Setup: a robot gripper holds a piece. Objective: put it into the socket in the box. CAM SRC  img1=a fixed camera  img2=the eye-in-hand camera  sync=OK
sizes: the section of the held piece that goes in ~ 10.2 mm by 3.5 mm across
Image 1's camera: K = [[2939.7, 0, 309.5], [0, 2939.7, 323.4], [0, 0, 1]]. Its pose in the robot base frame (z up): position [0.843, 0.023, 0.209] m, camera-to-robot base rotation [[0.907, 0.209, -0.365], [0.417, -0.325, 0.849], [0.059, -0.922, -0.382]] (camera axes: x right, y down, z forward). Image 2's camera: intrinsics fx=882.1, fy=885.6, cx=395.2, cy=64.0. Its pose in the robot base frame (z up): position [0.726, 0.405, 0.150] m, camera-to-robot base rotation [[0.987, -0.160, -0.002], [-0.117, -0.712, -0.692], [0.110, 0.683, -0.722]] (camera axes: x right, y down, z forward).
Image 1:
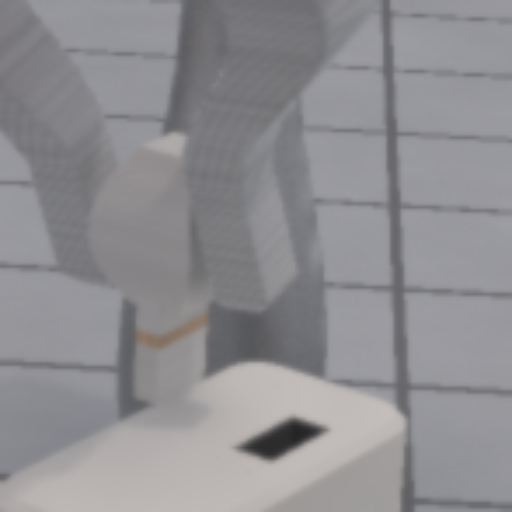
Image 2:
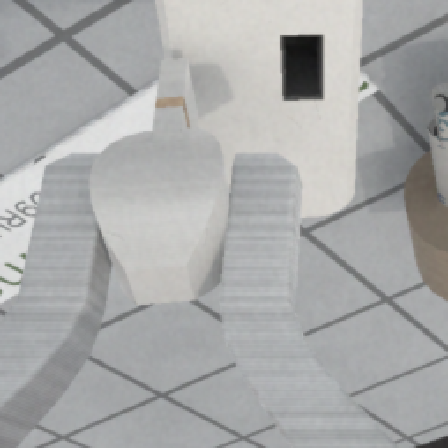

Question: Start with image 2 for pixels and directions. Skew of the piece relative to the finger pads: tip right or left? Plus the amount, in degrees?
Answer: 6° left

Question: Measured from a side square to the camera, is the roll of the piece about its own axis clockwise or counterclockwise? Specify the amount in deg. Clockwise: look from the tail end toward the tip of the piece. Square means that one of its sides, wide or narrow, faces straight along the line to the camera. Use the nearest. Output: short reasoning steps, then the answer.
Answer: Across its tip, its midline runs from (167, 85) to (192, 84)
Square to the camera, that would run from (167, 84) to (192, 86)
So it's rolled about 12° counterclockwise
Answer: 12° counterclockwise

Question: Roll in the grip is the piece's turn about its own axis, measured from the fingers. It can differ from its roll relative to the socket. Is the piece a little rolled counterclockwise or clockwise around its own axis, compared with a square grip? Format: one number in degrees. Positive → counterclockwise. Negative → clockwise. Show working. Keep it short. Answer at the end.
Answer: Across its tip, its midline runs from (167, 85) to (192, 84)
Square in the fingers, that would run from (167, 86) to (192, 84)
So it's rolled about 1° clockwise
Answer: -1

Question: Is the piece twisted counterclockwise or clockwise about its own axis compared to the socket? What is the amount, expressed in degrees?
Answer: 2° counterclockwise

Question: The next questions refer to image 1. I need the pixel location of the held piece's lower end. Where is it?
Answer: (169, 389)

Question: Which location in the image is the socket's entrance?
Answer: (282, 438)

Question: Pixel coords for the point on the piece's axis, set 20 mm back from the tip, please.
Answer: (175, 238)

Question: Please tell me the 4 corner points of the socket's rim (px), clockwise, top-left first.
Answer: (237, 448), (293, 418), (326, 429), (271, 459)

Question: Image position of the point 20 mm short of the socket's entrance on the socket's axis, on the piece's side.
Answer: (291, 285)

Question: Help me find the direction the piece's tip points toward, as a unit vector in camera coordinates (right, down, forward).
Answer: [-0.06, 0.92, 0.38]

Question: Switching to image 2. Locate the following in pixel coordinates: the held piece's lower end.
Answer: (180, 85)

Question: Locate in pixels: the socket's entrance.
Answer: (302, 68)

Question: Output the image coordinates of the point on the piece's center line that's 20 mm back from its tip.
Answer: (169, 200)

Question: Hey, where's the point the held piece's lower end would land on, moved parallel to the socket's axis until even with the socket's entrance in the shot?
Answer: (180, 76)

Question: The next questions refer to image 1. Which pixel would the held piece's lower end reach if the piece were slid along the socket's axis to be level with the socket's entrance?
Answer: (168, 401)

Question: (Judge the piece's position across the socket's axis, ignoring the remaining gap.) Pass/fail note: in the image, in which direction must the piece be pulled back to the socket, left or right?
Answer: Right

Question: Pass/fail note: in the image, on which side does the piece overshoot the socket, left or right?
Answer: Left
